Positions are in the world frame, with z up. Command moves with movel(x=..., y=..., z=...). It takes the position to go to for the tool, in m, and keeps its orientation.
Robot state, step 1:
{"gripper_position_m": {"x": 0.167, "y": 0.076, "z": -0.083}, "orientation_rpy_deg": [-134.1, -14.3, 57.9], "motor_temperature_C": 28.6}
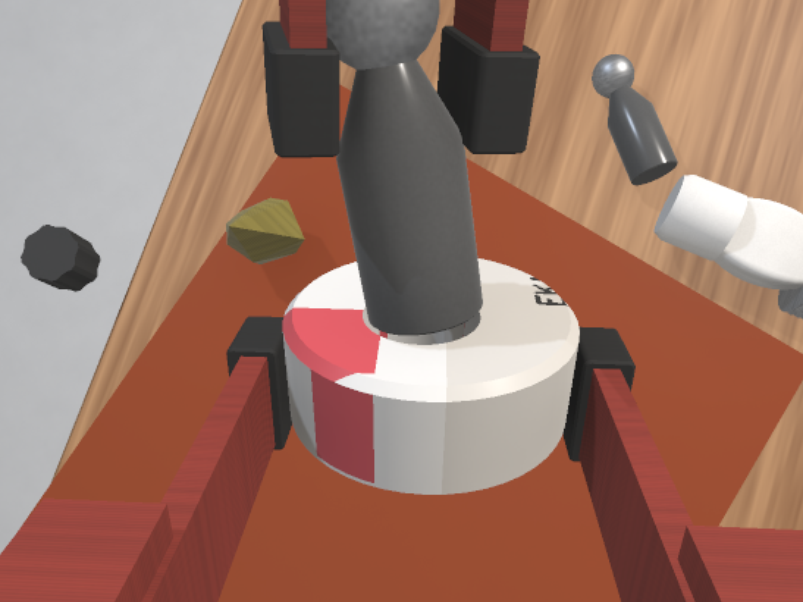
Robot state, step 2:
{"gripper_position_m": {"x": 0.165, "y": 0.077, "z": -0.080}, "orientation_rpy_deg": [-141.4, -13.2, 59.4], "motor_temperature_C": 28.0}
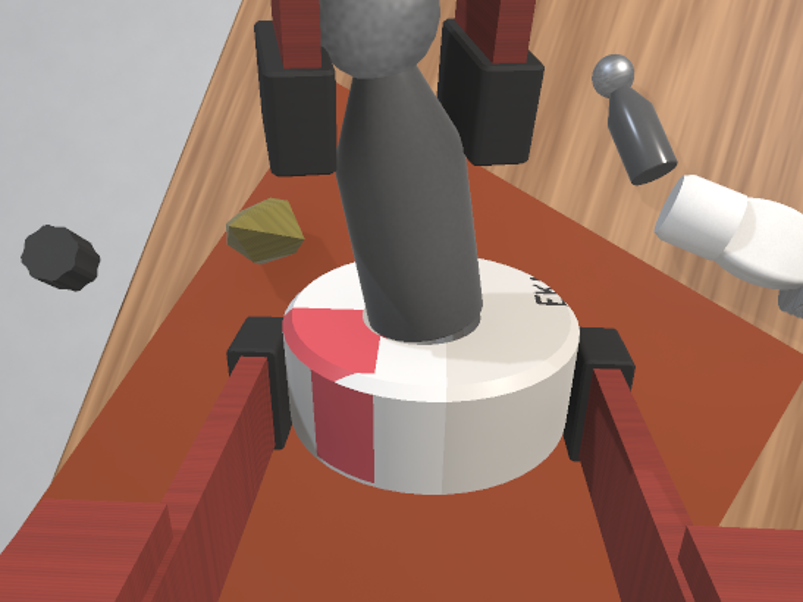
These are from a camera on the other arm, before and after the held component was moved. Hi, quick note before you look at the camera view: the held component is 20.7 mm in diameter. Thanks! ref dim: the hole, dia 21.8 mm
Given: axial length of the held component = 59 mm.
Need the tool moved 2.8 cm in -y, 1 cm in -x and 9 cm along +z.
movel(x=0.155, y=0.049, z=0.010)
